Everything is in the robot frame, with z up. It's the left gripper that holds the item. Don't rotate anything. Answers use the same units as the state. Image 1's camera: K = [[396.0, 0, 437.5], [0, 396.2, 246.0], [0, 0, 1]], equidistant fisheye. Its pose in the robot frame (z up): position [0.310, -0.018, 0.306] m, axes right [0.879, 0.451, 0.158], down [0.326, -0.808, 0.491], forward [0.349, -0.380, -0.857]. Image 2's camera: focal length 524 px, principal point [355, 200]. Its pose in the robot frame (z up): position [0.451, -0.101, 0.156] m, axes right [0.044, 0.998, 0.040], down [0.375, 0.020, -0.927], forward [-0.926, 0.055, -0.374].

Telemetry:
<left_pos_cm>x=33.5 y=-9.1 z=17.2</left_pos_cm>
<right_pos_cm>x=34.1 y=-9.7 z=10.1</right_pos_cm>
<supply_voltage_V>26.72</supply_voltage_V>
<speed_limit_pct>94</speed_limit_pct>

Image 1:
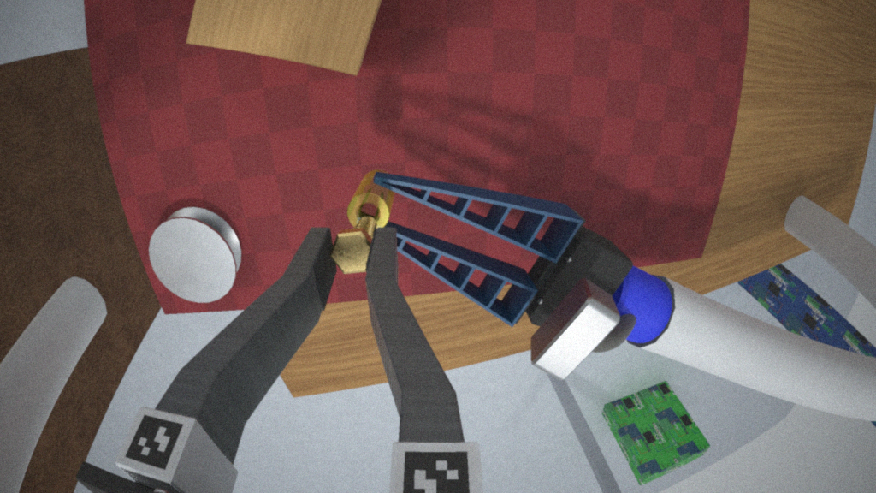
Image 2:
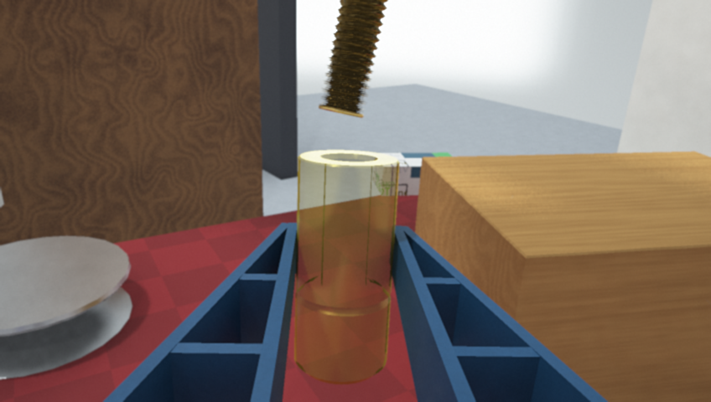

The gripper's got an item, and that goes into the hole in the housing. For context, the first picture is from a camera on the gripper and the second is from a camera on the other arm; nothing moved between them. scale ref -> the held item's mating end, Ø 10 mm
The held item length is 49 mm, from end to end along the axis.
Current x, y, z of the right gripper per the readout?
x=34.1 y=-9.7 z=10.1
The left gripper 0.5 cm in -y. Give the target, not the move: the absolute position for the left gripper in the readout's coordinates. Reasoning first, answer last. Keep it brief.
Now at x=33.5 y=-9.1 z=17.2
Move by x=0.0 y=-0.5 z=0.0
x: 33.5 + 0.0 = 33.5
y: -9.1 - 0.5 = -9.6
z: 17.2 + 0.0 = 17.2
Final answer: x=33.5 y=-9.6 z=17.2
